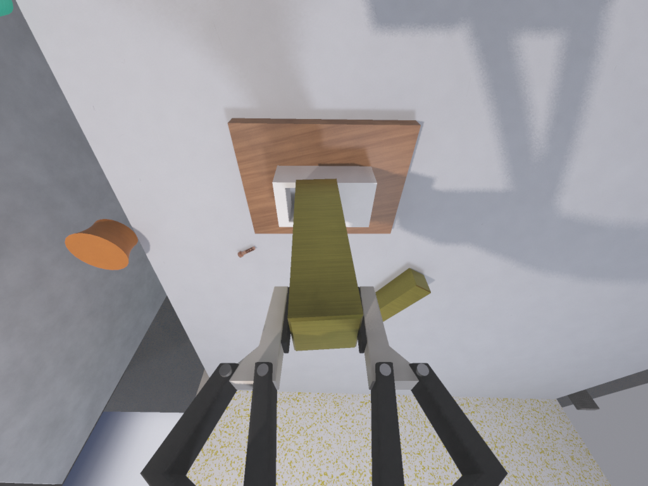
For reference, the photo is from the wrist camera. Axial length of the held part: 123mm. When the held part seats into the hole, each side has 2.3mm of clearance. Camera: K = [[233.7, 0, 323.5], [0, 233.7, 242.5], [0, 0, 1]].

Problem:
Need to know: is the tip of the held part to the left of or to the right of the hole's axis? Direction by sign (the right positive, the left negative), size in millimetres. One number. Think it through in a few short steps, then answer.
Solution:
Tip at [316, 195], hole at [307, 206]
Gap along the axis ≈ 7.2 mm
Pushed straight in, it lands at [316, 191]
Its miss has a component of 8.5 px to the right
Scale that way ≈ 1.11 px/mm
Offset = 8.5 / 1.11 = 7.7 mm
Final answer: 7.7
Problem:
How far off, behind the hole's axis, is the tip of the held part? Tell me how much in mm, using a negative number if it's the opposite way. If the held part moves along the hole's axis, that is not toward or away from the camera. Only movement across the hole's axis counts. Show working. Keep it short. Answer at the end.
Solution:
Tip at [316, 195], hole at [307, 206]
Gap along the axis ≈ 7.2 mm
Pushed straight in, it lands at [316, 191]
Its miss has a component of 15.3 px toward the viewer
Scale that way ≈ 0.95 px/mm
Offset = 15.3 / 0.95 = 16.1 mm
Final answer: -16.1
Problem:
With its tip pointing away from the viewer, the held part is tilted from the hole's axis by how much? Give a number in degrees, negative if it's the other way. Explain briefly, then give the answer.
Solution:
Tip at [316, 195]
50 mm back along its center line: [319, 234]
If it were straight, that would be at [316, 234]
The difference has a component of 0.0 px toward the viewer
At about 1.07 px/mm, that's 0.0 / 1.07 = 0.0 mm
Its rear end leans asin(0.0 / 50) = 0° that way
Final answer: 0
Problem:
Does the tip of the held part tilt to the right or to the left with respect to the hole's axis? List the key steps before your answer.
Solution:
Tip at [316, 195]
50 mm back along its center line: [319, 234]
If it were straight, that would be at [316, 234]
The difference has a component of 3.0 px to the right
At about 1.43 px/mm, that's 3.0 / 1.43 = 2.1 mm
Its rear end leans asin(2.1 / 50) = 2° that way, so its tip points to the left
Final answer: left
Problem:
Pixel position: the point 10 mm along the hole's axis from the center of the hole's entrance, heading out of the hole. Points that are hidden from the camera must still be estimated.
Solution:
[307, 212]
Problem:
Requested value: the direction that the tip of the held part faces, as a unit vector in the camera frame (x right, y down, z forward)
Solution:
[-0.06, -0.69, 0.72]
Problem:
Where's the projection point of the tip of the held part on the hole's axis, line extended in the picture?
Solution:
[307, 210]
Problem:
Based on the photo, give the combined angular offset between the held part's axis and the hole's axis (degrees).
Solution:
2 deg
